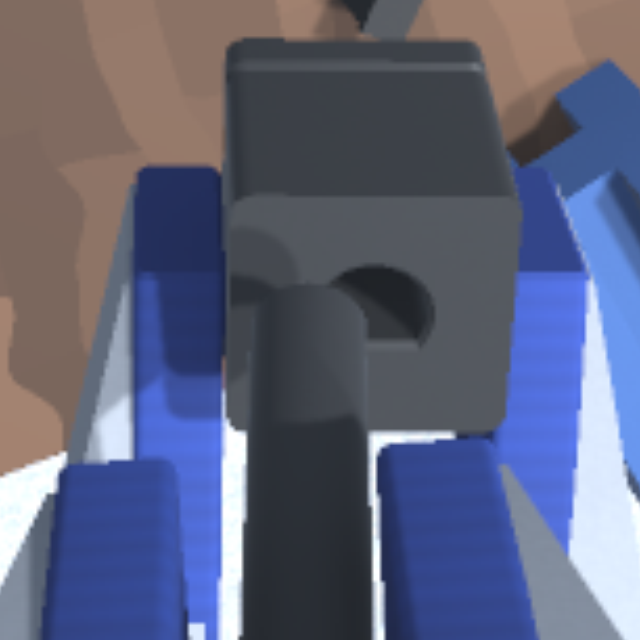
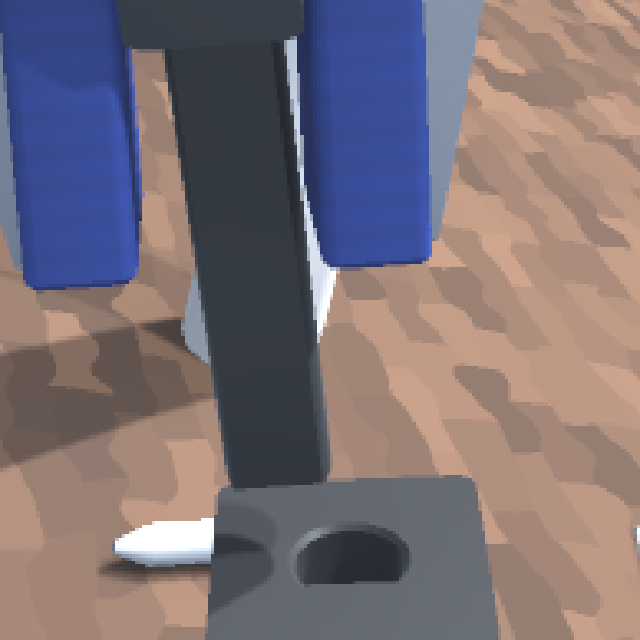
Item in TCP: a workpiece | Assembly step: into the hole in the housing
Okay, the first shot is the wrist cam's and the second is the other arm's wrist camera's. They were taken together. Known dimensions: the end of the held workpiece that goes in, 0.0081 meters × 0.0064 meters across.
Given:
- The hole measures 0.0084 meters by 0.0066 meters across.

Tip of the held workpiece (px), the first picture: (308, 325)
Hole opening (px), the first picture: (371, 317)
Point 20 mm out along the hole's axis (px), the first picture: (396, 506)
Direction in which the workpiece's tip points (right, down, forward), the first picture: [0.03, -0.48, 0.87]
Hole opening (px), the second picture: (349, 558)
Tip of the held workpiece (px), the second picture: (279, 467)
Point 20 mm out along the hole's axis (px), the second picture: (340, 327)
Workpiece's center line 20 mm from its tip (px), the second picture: (250, 250)
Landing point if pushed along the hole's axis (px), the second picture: (282, 532)
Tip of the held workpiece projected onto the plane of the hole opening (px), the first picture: (304, 275)
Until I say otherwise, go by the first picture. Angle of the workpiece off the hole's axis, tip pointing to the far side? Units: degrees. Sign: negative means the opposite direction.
-6
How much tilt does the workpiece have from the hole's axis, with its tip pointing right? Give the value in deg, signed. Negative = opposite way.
4
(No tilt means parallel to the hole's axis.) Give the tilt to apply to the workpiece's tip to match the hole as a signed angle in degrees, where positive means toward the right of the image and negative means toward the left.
-4°
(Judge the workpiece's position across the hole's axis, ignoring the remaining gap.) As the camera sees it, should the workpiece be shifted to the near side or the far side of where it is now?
the far side
